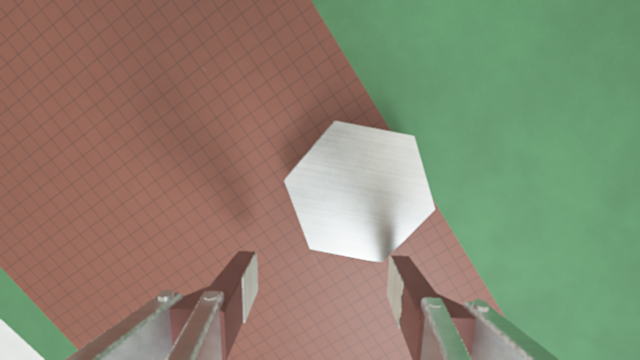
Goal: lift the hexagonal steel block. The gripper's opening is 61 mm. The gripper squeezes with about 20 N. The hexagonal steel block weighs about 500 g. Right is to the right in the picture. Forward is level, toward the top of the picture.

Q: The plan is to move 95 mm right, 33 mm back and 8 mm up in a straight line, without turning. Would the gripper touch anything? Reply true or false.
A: false
